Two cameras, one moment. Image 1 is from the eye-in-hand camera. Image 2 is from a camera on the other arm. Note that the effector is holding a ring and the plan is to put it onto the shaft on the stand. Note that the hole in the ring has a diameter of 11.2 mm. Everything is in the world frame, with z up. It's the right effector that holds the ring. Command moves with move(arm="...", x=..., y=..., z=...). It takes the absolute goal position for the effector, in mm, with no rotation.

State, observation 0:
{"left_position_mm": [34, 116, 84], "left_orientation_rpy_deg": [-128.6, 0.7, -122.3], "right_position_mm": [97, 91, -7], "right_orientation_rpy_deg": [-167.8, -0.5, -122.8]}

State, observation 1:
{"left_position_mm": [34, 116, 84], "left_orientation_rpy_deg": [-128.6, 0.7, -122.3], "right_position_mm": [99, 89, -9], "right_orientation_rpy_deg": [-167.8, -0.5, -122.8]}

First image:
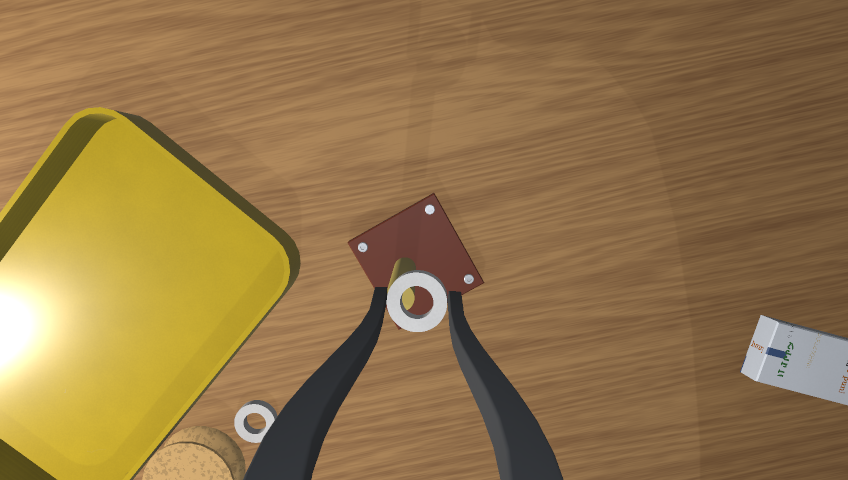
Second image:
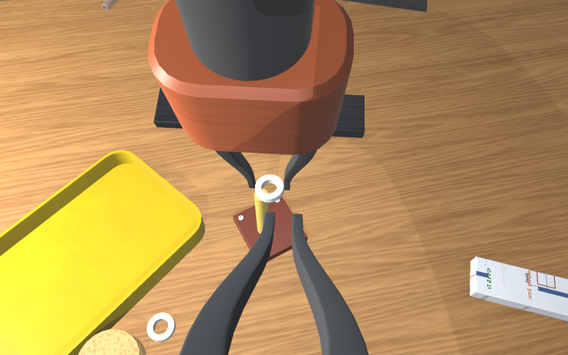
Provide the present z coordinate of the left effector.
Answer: 84
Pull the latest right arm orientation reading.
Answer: [-167.8, -0.5, -122.8]
